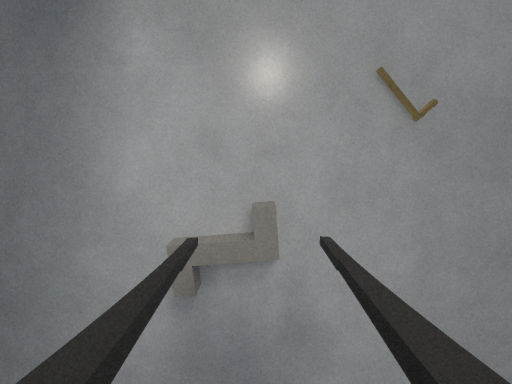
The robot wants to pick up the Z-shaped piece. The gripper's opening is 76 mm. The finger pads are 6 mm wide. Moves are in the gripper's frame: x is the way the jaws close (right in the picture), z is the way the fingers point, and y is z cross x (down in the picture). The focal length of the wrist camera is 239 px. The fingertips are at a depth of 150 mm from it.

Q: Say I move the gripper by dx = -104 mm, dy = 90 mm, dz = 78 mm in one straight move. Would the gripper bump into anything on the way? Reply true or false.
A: false

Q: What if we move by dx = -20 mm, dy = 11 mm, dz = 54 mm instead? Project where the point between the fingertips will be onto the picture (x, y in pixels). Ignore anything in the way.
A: (234, 229)

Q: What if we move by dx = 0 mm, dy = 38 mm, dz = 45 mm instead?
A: (258, 264)
